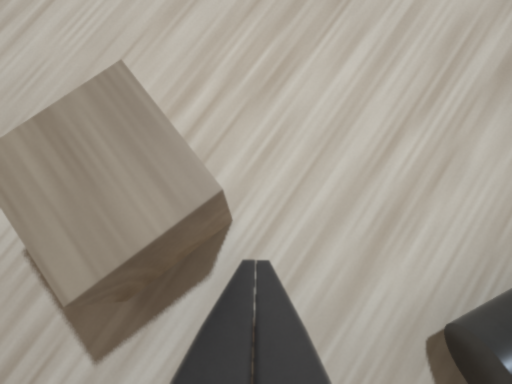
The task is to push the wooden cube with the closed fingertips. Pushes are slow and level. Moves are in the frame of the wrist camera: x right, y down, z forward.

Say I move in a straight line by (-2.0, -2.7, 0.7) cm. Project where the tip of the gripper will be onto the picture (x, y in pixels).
(185, 176)

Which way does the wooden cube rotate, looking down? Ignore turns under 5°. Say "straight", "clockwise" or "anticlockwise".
anticlockwise

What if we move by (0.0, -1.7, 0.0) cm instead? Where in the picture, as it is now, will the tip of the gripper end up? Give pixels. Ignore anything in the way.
(255, 213)
